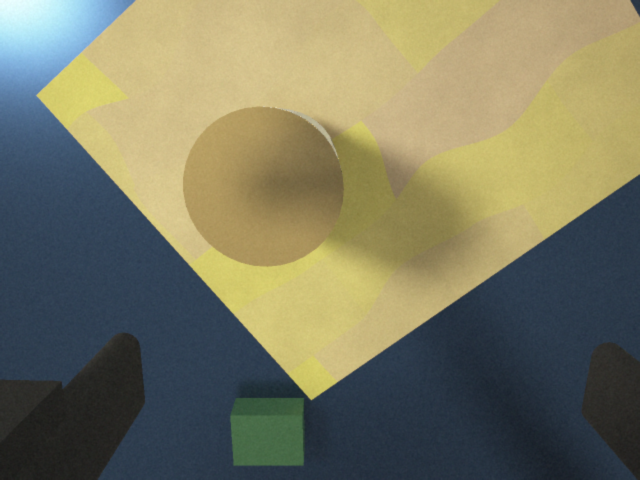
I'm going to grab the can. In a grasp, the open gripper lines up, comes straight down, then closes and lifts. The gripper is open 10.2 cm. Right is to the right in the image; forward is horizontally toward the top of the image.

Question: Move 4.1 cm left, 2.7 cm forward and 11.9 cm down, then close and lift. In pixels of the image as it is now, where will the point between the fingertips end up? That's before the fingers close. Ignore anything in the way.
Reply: (257, 185)

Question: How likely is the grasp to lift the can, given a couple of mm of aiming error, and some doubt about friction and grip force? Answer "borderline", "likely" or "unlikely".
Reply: borderline

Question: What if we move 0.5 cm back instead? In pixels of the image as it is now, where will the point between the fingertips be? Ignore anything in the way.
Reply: (362, 392)

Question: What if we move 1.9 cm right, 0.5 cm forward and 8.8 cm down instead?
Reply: (391, 249)

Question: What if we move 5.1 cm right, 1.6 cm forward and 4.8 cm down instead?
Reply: (510, 251)
